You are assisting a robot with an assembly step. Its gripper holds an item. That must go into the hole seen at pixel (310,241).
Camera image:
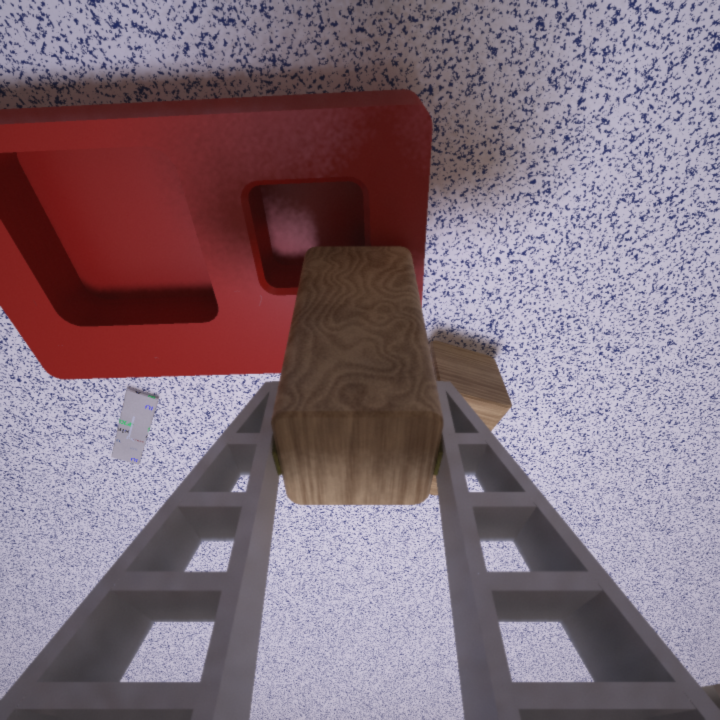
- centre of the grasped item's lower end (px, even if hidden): (358, 291)
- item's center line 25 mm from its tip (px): (358, 333)
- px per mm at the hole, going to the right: 2.9
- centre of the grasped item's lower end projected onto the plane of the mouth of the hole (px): (358, 288)
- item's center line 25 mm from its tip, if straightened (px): (357, 331)
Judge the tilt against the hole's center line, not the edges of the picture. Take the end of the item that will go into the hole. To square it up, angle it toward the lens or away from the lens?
Away from the lens
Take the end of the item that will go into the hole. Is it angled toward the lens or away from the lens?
Toward the lens
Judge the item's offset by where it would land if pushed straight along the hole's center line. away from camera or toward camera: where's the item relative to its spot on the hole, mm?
away from camera, 16.1 mm
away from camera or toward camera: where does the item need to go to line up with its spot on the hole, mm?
toward camera, 16.1 mm
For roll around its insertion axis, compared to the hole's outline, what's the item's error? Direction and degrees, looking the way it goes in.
Clockwise 2°
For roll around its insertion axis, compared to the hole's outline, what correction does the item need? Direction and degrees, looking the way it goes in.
Counterclockwise 2°
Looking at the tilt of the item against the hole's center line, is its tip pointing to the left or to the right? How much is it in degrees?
1° left
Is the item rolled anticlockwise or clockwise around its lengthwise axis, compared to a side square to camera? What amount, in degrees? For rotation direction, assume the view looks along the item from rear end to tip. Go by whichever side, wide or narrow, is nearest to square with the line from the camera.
0°
